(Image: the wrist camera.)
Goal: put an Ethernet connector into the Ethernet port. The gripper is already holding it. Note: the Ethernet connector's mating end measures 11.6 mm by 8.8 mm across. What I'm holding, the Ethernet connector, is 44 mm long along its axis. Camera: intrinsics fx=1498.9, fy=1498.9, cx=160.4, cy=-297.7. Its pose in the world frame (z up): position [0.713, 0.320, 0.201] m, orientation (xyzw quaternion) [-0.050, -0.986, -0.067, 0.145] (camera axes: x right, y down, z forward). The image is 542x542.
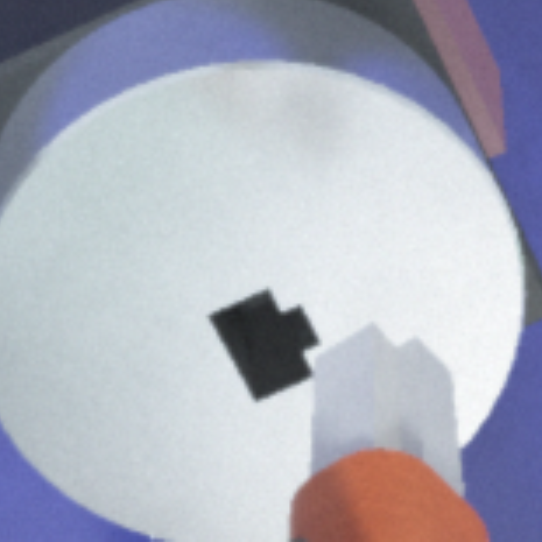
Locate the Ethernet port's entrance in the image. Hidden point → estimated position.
(261, 346)
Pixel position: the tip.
(385, 380)
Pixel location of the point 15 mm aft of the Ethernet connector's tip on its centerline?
(388, 522)
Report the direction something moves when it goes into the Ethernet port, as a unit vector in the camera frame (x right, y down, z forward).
[-0.05, -0.24, 0.97]
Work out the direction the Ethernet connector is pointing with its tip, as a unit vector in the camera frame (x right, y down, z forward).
[0.12, -0.32, 0.94]
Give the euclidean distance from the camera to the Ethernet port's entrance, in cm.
17.1 cm
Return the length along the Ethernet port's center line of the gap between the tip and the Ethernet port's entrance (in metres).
0.022 m
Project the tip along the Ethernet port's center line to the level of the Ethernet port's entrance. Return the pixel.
(343, 234)
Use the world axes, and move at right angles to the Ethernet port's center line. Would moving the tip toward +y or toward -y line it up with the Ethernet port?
+y
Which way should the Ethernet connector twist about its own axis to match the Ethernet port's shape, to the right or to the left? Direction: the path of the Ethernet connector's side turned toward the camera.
Right
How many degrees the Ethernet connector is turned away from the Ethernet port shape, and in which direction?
16° counterclockwise
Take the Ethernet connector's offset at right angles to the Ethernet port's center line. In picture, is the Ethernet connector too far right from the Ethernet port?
Yes
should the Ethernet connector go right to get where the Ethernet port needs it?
no
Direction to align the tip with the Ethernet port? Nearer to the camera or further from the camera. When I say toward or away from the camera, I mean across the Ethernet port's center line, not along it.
Further
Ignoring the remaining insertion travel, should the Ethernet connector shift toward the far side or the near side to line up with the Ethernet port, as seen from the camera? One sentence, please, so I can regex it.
It should shift toward the far side.
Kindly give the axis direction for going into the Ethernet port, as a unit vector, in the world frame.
[-0.25, -0.10, -0.96]
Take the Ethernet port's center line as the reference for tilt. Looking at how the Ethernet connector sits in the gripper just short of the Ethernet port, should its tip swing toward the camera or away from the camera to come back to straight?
Its tip should swing 3° away from the camera.
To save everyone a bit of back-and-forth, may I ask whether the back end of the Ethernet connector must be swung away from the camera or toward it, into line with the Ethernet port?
Toward
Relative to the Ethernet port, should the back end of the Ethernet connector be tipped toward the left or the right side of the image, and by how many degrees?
Toward the right side, 11 degrees
